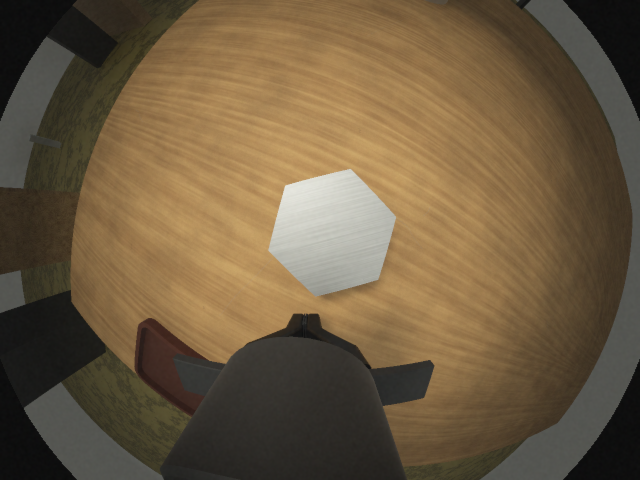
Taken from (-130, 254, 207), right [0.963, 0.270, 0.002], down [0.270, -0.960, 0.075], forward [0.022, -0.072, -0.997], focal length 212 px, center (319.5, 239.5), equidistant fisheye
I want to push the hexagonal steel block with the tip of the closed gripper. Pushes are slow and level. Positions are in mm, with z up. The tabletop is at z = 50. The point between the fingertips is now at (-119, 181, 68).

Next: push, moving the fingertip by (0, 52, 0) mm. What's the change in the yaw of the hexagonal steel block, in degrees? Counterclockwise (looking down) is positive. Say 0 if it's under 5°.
0
